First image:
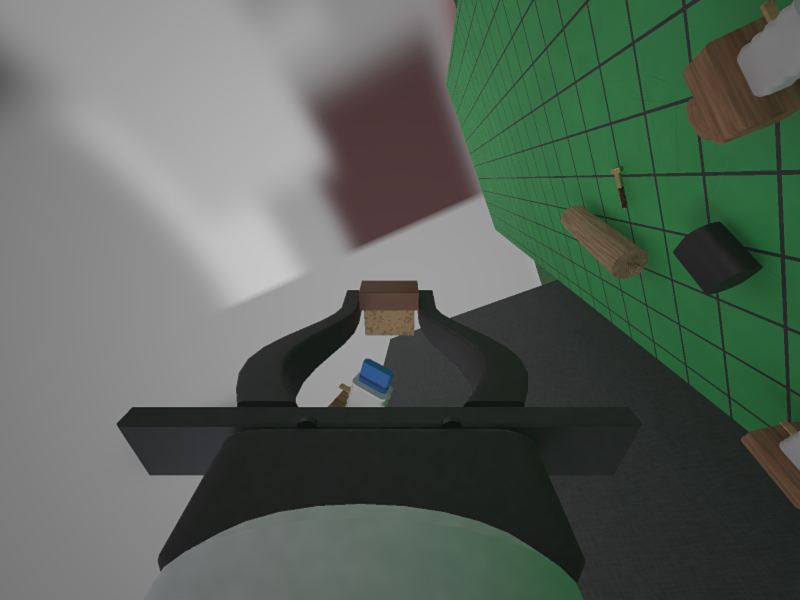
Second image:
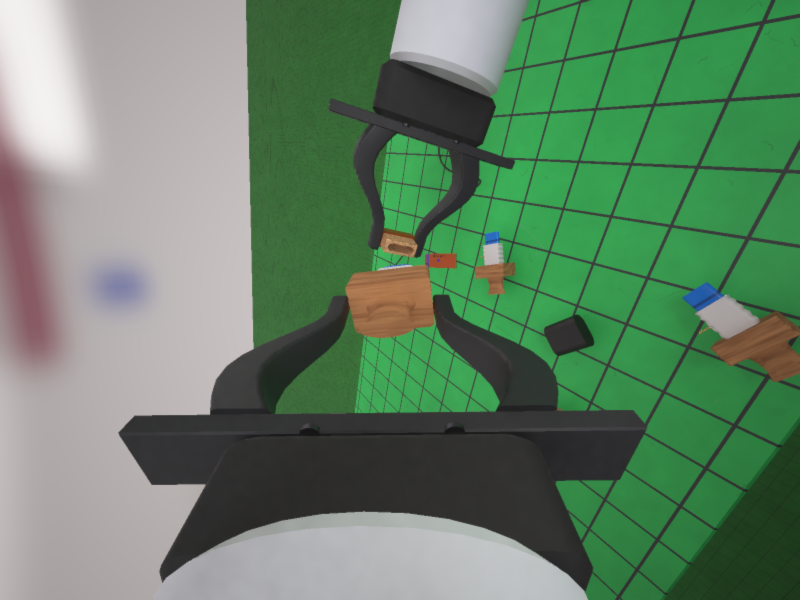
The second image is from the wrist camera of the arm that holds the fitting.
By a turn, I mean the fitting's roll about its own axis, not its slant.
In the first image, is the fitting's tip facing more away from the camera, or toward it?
toward
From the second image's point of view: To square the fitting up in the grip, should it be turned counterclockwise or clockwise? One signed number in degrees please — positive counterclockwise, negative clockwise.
-8
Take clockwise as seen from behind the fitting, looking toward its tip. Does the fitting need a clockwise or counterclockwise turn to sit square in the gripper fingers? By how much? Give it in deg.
8° clockwise
